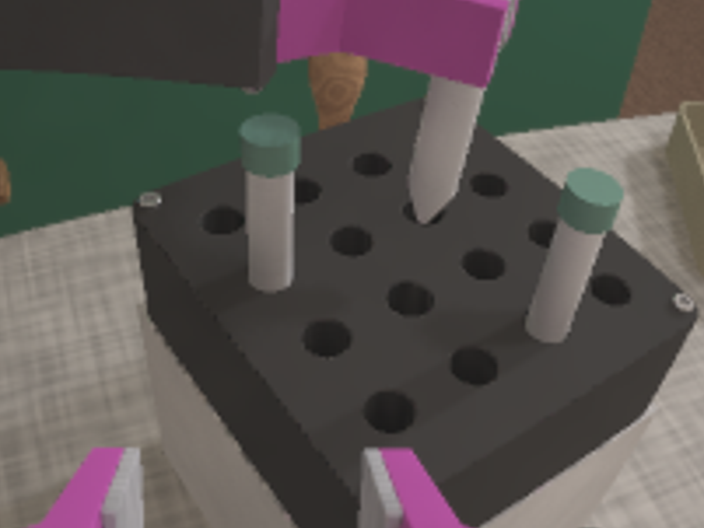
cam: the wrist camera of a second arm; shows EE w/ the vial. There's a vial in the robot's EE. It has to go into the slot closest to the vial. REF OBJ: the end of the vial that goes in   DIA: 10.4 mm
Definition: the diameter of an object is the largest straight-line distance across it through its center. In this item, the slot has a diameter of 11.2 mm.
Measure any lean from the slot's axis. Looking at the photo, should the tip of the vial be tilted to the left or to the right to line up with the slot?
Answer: To the right.
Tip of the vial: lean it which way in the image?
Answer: Right
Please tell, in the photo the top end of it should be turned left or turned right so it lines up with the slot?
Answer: left
